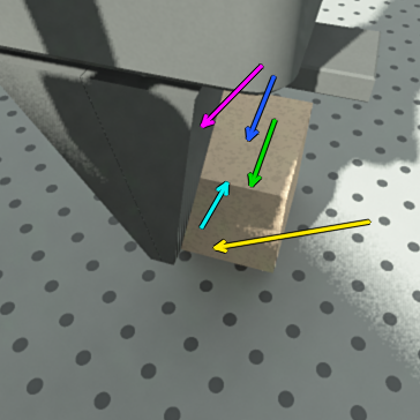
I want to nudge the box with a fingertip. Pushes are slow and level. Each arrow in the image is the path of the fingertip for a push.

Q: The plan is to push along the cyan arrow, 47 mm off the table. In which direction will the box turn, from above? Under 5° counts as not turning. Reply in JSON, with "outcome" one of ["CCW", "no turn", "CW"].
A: {"outcome": "no turn"}
